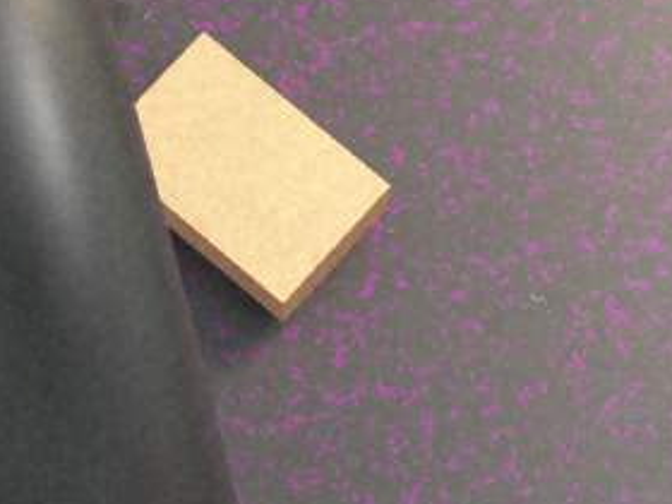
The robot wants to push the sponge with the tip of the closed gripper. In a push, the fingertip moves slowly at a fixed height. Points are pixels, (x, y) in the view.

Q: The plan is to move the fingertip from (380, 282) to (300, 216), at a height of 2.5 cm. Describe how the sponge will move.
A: It slides along with almost no turn.

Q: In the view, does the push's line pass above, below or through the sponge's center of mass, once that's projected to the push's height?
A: Through it

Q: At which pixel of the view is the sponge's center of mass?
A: (243, 177)

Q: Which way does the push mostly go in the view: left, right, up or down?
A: left
